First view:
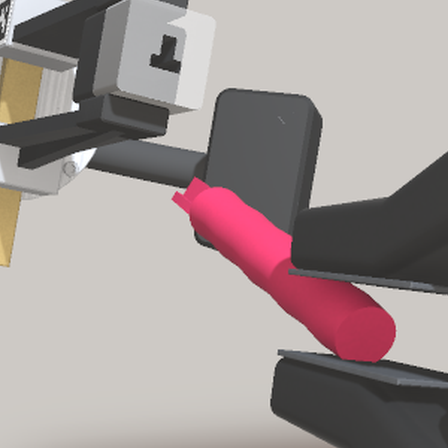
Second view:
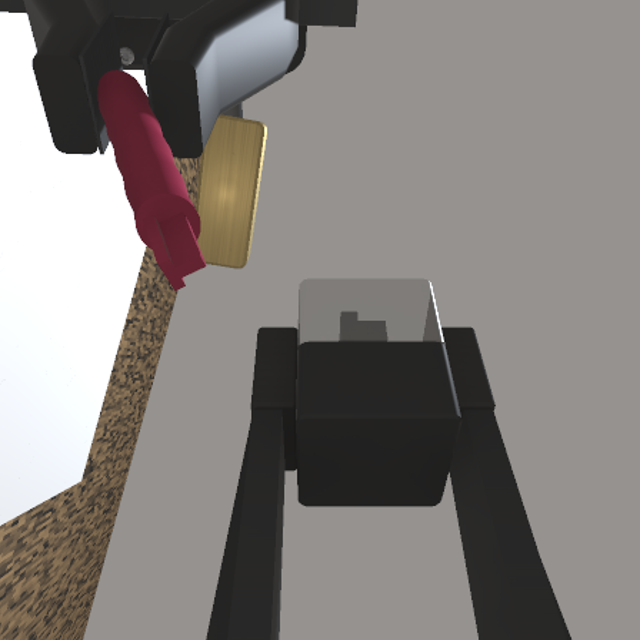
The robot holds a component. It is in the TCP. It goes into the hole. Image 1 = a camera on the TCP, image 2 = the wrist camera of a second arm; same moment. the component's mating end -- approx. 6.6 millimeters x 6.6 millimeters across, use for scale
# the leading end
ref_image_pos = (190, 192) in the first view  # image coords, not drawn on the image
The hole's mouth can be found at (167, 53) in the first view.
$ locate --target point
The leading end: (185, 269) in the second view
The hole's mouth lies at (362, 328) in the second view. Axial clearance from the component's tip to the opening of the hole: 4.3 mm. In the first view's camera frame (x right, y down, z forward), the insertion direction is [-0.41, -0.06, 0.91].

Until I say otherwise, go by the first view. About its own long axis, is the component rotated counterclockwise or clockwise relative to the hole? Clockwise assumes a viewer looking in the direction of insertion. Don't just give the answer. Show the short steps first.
Across its leading end, its midline runs from (181, 205) to (199, 179)
Matched to the hole, that would run from (185, 206) to (195, 177)
So it's rolled about 16° clockwise
=> Clockwise
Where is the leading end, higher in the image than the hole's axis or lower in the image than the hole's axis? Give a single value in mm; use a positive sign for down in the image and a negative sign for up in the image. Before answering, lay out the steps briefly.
Leading end at (190, 192), hole at (167, 53)
Gap along the axis ≈ 4.3 mm
Pushed straight in, it lands at (181, 192)
Its miss has a component of 139.8 px down in the image
Scale that way ≈ 4.75 px/mm
Offset = 139.8 / 4.75 = 29.4 mm
=> 29.4
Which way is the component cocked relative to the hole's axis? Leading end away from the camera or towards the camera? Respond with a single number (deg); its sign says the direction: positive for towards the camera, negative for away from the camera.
-5
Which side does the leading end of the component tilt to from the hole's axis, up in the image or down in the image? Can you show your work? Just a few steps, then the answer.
Leading end at (190, 192)
50 mm back along its center line: (315, 295)
If it were straight, that would be at (332, 187)
The difference has a component of 103.7 px down in the image
At about 6.0 px/mm, that's 103.7 / 6.0 = 17.3 mm
Its rear end leans asin(17.3 / 50) = 20° that way, so its leading end points up in the image
=> Up
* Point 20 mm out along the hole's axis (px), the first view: (213, 37)
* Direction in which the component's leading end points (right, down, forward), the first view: [-0.37, -0.41, 0.83]
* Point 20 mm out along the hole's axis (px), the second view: (355, 256)
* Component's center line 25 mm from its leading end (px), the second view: (155, 187)
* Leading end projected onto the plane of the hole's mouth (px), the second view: (181, 286)
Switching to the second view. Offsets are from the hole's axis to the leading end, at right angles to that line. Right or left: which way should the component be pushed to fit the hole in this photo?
It should be pushed to the right.
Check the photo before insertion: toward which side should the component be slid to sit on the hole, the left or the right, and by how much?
The right, 28.9 mm
